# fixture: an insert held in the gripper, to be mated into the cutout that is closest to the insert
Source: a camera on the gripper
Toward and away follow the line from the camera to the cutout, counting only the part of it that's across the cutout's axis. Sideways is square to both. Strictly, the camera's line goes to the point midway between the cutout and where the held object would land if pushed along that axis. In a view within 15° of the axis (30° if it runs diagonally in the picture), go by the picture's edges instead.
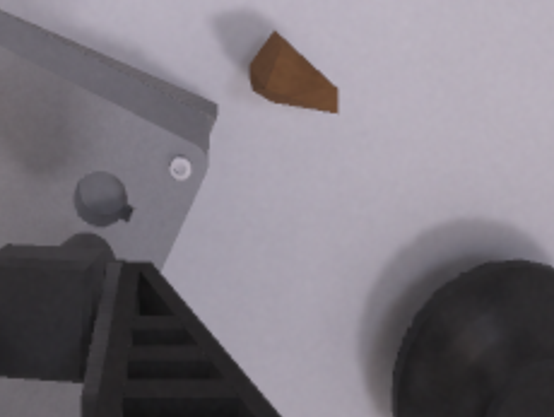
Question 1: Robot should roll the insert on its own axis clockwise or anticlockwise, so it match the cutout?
clockwise
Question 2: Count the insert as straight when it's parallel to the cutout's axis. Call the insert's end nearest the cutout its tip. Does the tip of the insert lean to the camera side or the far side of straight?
It leans to the far side, by 6°.
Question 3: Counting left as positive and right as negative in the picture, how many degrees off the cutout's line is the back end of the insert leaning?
8°
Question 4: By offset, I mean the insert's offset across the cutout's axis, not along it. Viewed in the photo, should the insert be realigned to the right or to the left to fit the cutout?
Left
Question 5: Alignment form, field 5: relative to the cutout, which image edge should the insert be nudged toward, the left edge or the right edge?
Left edge
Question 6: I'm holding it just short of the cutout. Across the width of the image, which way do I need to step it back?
To the left.
